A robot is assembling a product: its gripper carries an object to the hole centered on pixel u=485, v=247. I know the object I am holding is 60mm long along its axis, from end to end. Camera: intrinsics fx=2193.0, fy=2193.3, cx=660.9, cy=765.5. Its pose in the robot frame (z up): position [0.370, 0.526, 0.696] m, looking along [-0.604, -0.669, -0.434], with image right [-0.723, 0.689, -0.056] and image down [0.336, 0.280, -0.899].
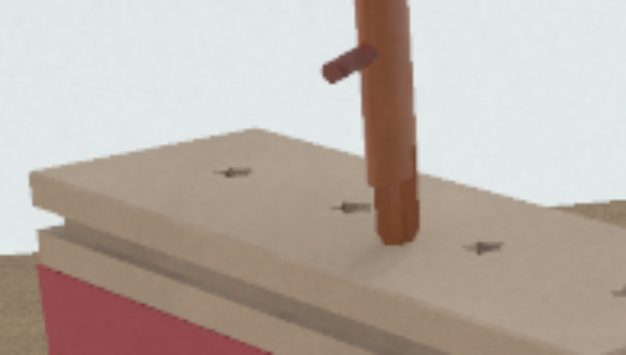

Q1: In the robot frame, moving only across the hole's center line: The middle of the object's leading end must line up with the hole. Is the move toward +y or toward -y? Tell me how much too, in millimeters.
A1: +y, 7.7 mm

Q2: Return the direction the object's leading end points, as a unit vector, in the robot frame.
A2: [0.00, -0.07, -1.00]

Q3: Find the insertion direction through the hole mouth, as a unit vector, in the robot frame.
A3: [0.00, -0.07, -1.00]

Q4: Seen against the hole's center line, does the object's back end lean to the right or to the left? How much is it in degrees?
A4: 0°

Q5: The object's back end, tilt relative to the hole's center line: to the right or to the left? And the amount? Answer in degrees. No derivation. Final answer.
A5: 0°

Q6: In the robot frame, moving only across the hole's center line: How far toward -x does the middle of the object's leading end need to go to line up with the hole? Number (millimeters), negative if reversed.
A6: 5.8
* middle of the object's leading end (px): [397, 242]
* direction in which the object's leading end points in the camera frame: [0.01, 0.88, 0.48]
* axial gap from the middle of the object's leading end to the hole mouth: 0.2 mm
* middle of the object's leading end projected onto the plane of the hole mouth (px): [397, 243]
